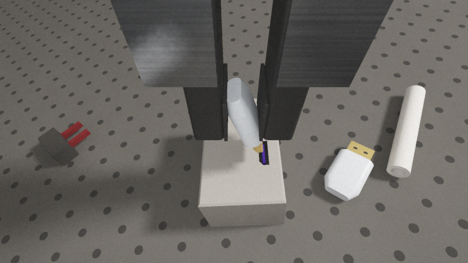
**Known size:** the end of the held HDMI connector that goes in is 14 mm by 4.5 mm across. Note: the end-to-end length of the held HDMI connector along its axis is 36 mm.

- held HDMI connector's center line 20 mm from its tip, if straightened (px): [255, 115]

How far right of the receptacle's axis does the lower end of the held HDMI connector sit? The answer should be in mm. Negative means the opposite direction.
-2.3

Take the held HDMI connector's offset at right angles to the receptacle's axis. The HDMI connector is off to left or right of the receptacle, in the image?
Left

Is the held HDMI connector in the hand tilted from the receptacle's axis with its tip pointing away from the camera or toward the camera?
toward

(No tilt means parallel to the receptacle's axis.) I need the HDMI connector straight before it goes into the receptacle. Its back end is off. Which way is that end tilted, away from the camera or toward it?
Away from the camera.
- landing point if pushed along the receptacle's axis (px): [258, 148]
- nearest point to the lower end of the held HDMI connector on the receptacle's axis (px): [263, 145]
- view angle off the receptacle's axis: 31°
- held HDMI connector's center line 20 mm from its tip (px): [246, 115]
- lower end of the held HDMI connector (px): [257, 141]

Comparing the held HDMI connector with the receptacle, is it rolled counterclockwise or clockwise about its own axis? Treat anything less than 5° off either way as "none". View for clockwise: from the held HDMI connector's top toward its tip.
none

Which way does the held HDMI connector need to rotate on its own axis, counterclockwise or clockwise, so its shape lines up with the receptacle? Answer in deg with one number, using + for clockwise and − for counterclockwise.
0

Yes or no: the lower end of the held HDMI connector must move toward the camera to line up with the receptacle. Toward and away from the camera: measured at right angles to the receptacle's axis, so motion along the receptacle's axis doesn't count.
yes

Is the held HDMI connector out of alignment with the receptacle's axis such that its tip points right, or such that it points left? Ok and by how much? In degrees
right, 12°

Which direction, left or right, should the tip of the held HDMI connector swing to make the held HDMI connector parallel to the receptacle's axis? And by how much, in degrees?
left, 12°
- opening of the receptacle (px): [263, 152]
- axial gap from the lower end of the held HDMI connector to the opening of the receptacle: 7.2 mm
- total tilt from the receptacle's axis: 12°
